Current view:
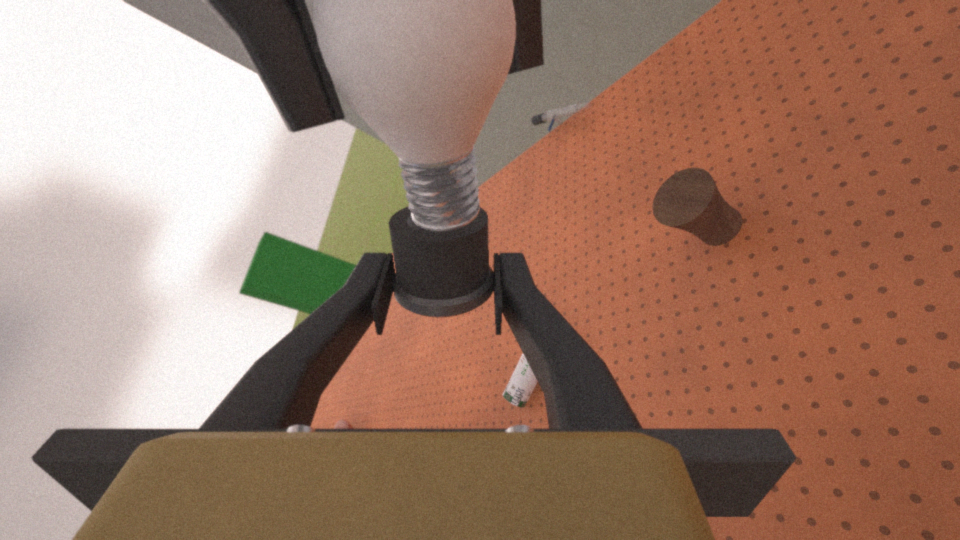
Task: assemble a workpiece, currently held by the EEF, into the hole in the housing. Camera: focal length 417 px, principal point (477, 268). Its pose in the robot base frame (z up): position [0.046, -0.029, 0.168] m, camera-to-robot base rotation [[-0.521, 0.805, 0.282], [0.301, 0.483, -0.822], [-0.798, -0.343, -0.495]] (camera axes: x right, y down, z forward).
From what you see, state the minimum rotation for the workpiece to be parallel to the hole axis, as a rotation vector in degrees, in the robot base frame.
[5, -6, 7]
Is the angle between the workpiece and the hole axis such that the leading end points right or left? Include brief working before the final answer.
Leading end at (445, 212)
30 mm back along its center line: (424, 81)
If it were straight, that would be at (436, 75)
The difference has a component of 11.6 px left
At about 5.06 px/mm, that's 11.6 / 5.06 = 2.3 mm
Its rear end leans asin(2.3 / 30) = 4° that way, so its leading end points right
Answer: Right
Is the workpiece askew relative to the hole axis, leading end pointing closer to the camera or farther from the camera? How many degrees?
Farther, 9°
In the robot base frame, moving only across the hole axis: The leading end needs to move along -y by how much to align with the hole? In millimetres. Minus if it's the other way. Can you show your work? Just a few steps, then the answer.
Move right ≈ -2.0 mm, along [-0.56, 0.20, -0.80]
Move farther from the camera ≈ 15.3 mm, along [-0.11, -0.98, -0.16]
y: -2.0 × 0.2 + 15.3 × -0.98 = -15.4 mm
Answer: 15.4
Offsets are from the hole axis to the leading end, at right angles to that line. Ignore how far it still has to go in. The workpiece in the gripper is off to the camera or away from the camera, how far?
To the camera, 15.3 mm.
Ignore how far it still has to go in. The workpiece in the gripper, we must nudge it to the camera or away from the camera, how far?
Away from the camera, 15.3 mm.
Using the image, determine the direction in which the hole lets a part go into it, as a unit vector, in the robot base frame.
[0.82, 0.00, -0.57]
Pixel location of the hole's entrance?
(438, 218)
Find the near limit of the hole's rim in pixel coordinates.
(439, 232)
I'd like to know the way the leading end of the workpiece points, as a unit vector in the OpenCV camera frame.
[0.09, 0.76, 0.65]
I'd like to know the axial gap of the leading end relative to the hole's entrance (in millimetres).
8.2 mm
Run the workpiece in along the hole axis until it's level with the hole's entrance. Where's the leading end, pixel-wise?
(448, 242)
